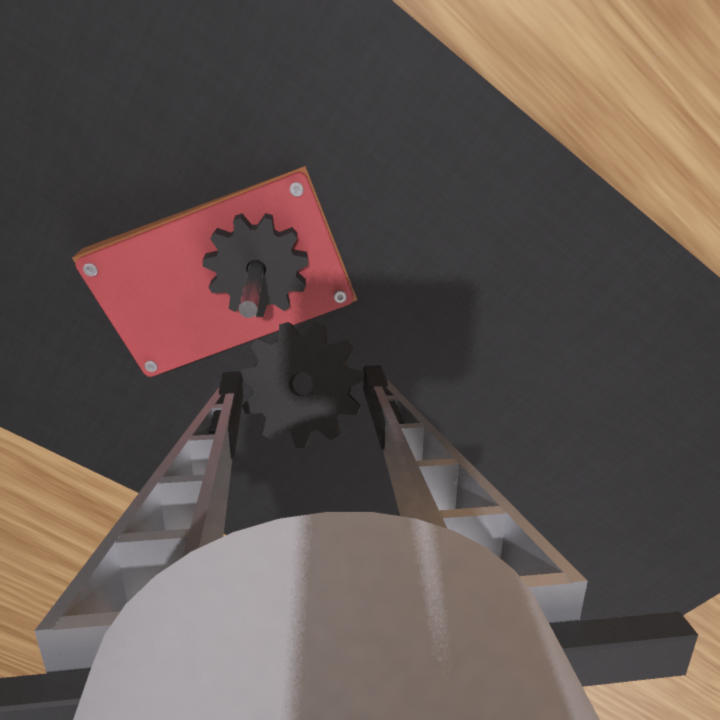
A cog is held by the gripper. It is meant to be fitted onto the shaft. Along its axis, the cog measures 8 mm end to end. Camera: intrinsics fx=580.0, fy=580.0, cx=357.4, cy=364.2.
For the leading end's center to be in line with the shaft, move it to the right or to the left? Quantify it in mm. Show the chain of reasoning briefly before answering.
Leading end at [304, 383], shaft at [248, 309]
Gap along the axis ≈ 12.7 mm
Pushed straight on, it lands at [304, 366]
Its miss has a component of 60.7 px to the right
Scale that way ≈ 2.79 px/mm
Offset = 60.7 / 2.79 = 21.8 mm
So: Left, 21.8 mm
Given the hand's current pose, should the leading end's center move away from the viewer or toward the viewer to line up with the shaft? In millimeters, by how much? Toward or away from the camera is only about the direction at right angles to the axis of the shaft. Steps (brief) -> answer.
Leading end at [304, 383], shaft at [248, 309]
Gap along the axis ≈ 12.7 mm
Pushed straight on, it lands at [304, 366]
Its miss has a component of 51.3 px away from the viewer
Scale that way ≈ 2.48 px/mm
Offset = 51.3 / 2.48 = 20.7 mm
So: Toward, 20.7 mm
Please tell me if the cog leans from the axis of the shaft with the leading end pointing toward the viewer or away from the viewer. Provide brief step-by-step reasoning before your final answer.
Leading end at [304, 383]
10 mm back along its center line: [299, 384]
If it were straight, that would be at [304, 398]
The difference has a component of 12.0 px toward the viewer
At about 2.53 px/mm, that's 12.0 / 2.53 = 4.7 mm
Its tail end leans asin(4.7 / 10) = 28° that way, so its leading end points away from the viewer
So: Away
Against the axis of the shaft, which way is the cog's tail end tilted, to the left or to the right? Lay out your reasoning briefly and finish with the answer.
Leading end at [304, 383]
10 mm back along its center line: [299, 384]
If it were straight, that would be at [304, 398]
The difference has a component of 6.1 px to the left
At about 2.97 px/mm, that's 6.1 / 2.97 = 2.1 mm
Its tail end leans asin(2.1 / 10) = 12° that way, so its leading end points to the right
So: Left
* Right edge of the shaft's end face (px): [257, 310]
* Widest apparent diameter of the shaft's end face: 19 px
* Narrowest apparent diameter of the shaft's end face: 17 px
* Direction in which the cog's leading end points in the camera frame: [0.06, 0.01, 1.00]
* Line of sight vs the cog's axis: 9°
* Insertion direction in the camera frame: [-0.08, -0.48, 0.87]
